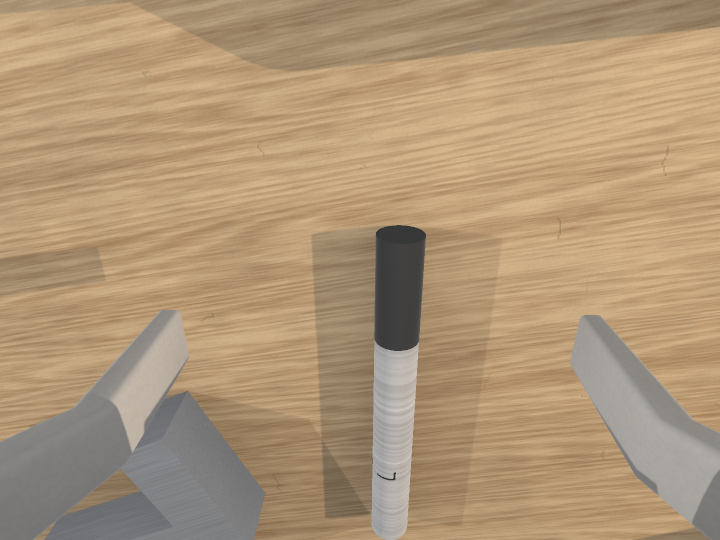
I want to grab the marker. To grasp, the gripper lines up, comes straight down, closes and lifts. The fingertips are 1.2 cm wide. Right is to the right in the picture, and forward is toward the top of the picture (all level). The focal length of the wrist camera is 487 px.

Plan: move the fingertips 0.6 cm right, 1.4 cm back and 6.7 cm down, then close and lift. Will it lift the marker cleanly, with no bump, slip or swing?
Yes

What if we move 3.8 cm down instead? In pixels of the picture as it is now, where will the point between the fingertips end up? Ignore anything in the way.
(377, 256)

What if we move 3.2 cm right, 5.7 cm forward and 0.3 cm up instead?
(621, 6)

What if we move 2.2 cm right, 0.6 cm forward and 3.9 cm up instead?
(564, 489)

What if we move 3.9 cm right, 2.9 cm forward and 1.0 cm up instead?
(640, 220)

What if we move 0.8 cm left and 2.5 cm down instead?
(343, 279)

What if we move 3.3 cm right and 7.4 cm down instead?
(477, 213)

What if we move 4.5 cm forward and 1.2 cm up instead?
(381, 109)
